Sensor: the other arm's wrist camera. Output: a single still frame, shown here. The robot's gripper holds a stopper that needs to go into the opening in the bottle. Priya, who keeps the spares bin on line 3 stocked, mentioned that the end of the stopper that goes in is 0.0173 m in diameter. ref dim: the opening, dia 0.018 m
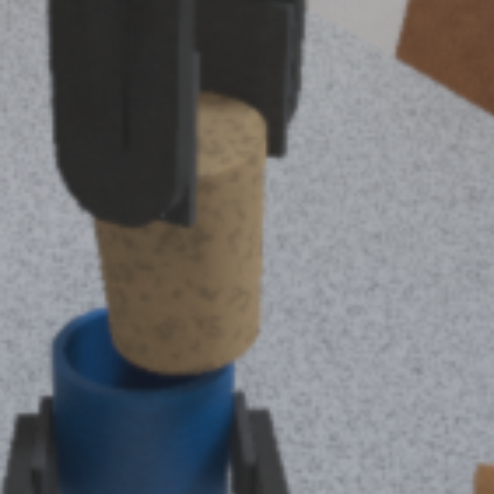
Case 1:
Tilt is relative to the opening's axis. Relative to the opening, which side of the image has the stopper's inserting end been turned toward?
Right
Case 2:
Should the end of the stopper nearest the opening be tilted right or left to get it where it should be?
left
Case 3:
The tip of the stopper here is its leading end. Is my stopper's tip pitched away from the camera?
Yes.
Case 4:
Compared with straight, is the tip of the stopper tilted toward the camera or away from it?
The tip is tilted 7° away from the camera.
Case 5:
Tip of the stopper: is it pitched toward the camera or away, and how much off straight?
Away, 7°
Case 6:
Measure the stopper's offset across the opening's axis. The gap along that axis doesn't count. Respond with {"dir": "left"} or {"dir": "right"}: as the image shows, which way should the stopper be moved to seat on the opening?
{"dir": "left"}
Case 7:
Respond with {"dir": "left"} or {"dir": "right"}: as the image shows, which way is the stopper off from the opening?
{"dir": "right"}
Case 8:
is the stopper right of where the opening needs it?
yes
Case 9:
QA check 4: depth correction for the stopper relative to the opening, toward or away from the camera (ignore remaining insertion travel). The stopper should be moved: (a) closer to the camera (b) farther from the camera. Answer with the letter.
b
